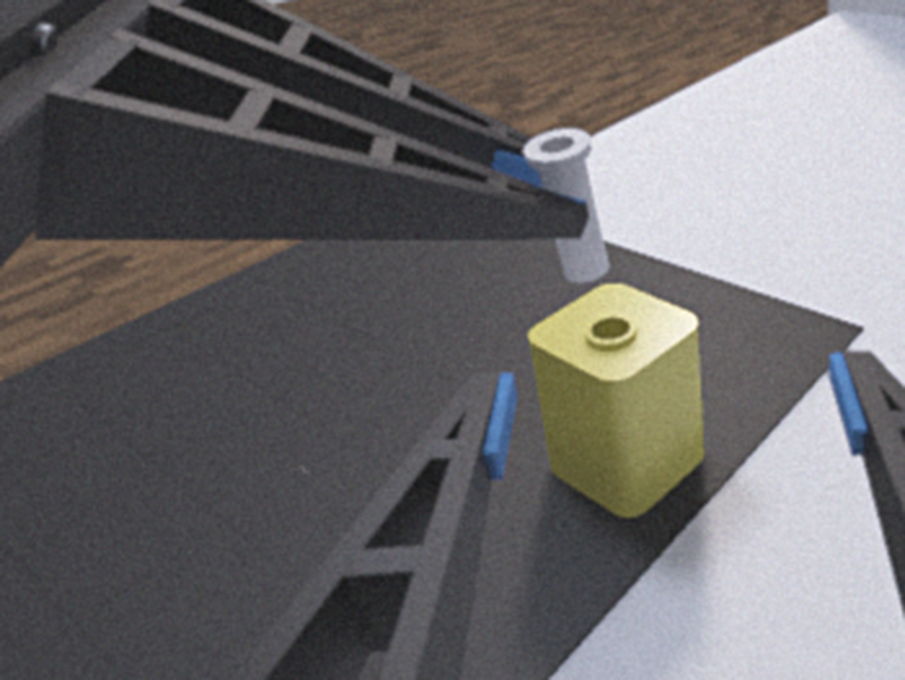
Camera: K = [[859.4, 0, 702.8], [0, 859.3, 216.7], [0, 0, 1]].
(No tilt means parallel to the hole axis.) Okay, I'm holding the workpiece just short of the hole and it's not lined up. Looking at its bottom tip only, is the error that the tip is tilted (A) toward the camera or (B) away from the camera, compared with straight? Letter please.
B
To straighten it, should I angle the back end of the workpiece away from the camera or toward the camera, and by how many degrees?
Away from the camera, 4 degrees
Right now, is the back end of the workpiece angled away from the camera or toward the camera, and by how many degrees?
Toward the camera, 4 degrees
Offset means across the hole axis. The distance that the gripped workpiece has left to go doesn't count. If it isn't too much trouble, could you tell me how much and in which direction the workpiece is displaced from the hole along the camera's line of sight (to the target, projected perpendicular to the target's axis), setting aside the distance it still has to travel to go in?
44.5 mm toward the camera
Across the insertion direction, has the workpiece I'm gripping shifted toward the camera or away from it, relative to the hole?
It has shifted toward the camera.
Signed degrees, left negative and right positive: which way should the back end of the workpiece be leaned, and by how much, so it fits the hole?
+5°
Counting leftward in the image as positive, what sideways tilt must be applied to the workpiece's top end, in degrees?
-5°
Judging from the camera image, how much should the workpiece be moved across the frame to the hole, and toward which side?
3.8 mm toward the right
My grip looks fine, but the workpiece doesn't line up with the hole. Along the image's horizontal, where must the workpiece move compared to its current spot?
To the right of it.
